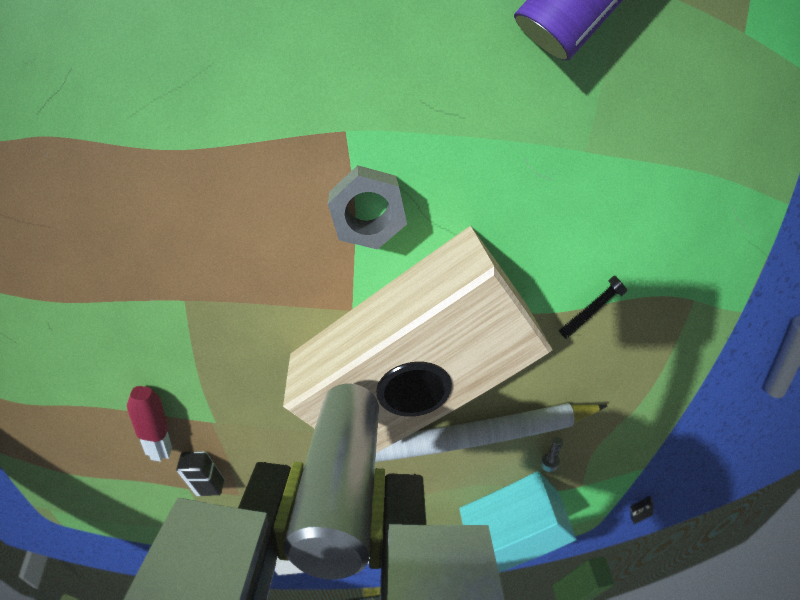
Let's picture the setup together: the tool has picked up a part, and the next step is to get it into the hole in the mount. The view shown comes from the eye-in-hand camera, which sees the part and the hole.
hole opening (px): (414, 392)
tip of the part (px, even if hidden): (350, 405)
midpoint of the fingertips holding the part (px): (339, 480)
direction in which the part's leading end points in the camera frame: [0.00, -0.32, 0.95]
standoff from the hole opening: 6 mm
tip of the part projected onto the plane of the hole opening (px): (350, 391)
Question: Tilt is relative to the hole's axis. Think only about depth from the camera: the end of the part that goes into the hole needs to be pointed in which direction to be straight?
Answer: Toward the camera
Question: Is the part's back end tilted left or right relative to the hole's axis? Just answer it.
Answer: left
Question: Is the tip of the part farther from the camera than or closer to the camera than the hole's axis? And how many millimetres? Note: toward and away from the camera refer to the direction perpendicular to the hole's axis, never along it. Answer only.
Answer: closer, 3 mm
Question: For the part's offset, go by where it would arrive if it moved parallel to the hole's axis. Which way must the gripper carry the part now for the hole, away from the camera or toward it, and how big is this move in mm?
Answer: Away from the camera, 3 mm.
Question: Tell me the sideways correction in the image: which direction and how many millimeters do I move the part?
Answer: Right, 19 mm
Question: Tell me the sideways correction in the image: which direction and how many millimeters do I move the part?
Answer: Right, 19 mm
